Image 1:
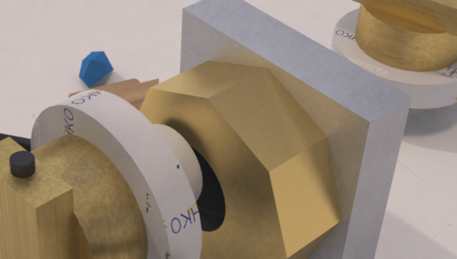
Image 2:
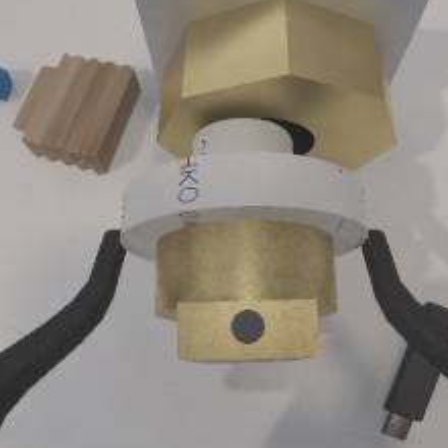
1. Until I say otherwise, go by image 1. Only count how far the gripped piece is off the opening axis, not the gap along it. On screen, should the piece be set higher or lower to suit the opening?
lower
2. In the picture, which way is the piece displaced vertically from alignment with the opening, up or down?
Up
